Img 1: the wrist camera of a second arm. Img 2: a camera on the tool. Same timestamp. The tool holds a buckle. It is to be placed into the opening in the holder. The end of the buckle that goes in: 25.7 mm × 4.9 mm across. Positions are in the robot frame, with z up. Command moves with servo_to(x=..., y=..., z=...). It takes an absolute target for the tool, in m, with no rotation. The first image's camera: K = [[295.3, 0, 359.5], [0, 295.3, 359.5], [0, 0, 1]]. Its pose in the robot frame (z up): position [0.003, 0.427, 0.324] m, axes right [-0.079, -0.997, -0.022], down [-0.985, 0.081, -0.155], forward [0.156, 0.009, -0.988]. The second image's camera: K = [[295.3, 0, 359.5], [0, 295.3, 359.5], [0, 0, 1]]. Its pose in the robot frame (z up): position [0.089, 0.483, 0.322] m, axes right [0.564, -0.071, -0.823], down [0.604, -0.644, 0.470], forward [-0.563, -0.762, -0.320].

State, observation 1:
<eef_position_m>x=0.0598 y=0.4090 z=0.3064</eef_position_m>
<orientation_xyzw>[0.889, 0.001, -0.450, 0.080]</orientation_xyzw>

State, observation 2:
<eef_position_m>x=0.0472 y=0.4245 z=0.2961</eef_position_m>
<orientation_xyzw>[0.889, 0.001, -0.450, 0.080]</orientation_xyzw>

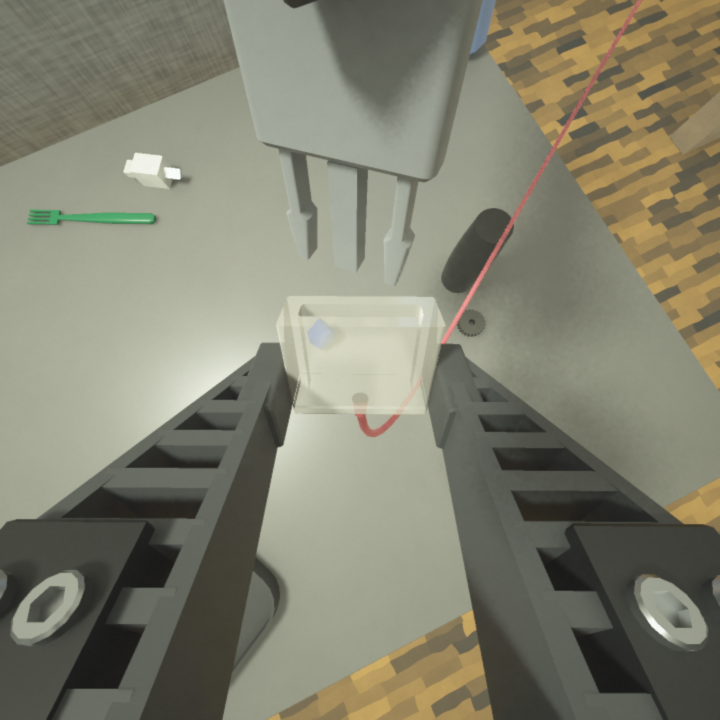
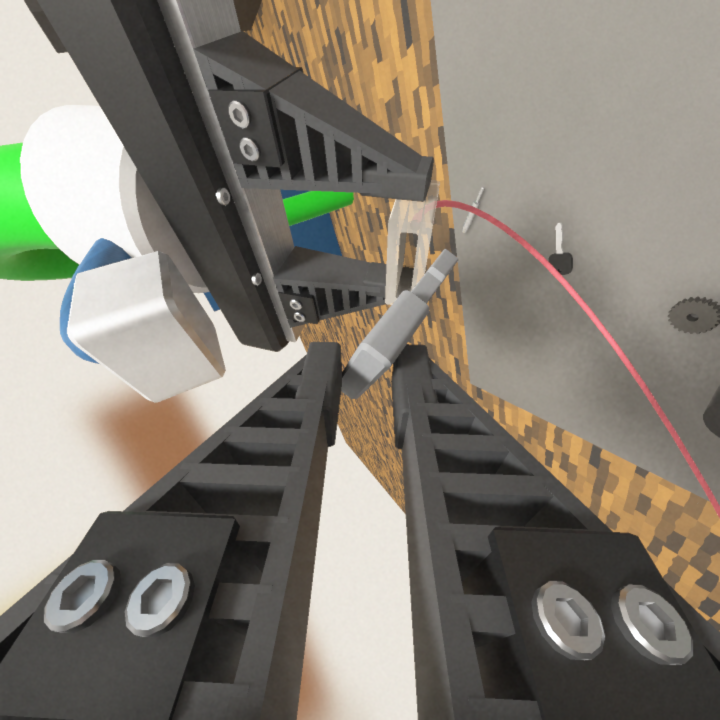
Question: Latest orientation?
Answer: [0.889, 0.001, -0.450, 0.080]

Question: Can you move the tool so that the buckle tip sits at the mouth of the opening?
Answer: servo_to(x=0.0360, y=0.4229, z=0.2971)

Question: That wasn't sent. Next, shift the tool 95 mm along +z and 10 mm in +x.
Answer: servo_to(x=0.0572, y=0.4245, z=0.3911)

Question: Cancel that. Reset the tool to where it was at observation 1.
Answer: servo_to(x=0.0598, y=0.4090, z=0.3064)
